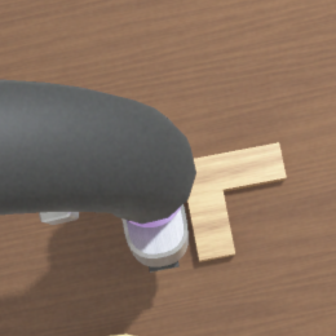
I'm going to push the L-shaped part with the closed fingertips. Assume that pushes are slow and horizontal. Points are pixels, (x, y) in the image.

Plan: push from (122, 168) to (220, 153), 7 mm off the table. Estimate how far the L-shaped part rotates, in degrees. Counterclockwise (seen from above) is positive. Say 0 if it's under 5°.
-33
